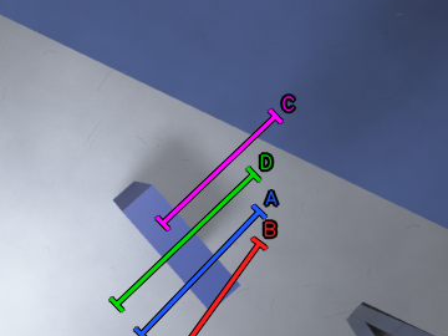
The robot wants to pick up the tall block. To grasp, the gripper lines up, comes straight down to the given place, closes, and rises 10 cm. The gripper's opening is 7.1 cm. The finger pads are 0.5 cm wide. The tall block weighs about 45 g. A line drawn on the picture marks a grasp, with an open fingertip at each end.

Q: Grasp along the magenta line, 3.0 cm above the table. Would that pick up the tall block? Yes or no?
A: No
